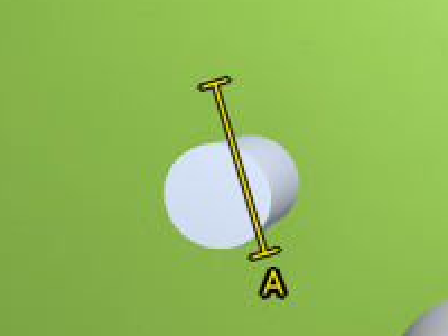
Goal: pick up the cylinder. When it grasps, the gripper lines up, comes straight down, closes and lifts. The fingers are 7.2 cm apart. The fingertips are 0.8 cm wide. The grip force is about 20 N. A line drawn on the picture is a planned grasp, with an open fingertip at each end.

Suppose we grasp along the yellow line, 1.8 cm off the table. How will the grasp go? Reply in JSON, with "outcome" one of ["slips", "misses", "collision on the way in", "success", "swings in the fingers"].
{"outcome": "success"}
